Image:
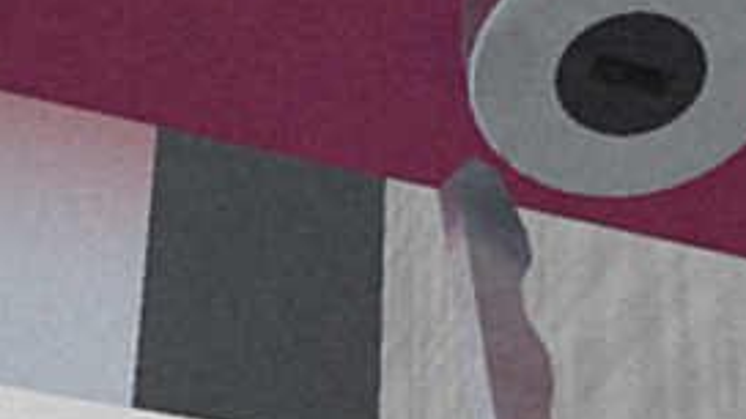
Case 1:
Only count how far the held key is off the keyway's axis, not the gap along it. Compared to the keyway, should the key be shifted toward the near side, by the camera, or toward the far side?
Toward the near side, 1.2 mm.
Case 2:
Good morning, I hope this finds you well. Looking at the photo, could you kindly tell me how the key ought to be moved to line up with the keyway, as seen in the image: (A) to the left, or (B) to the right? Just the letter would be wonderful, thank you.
B
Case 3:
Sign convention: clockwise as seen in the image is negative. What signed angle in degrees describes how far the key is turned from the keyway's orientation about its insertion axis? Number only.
-14
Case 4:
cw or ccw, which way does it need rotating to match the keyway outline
ccw
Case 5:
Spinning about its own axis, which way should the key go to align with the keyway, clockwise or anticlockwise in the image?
It should go anticlockwise.
